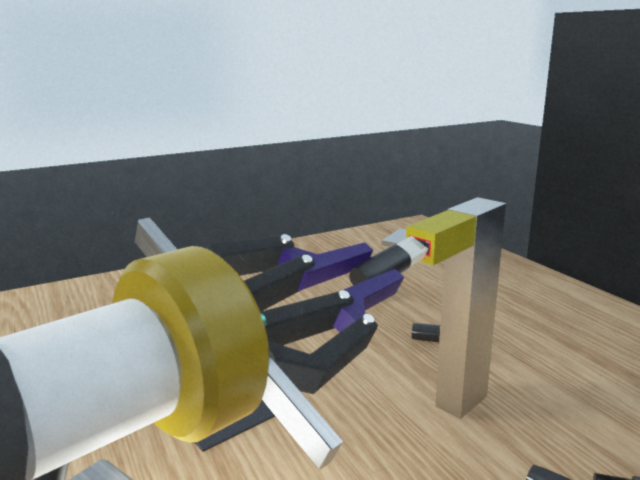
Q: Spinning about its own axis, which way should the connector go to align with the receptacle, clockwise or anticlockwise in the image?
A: It should go anticlockwise.
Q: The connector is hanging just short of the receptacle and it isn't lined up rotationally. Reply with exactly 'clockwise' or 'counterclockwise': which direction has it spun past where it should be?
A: clockwise
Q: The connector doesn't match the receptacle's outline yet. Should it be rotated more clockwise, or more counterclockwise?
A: It should be rotated more counterclockwise.
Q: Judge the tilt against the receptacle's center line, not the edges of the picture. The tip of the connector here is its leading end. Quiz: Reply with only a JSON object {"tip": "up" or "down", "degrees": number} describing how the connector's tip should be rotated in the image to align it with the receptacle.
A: {"tip": "down", "degrees": 4}
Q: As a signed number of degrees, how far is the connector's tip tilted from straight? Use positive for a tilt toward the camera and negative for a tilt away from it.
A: +3°
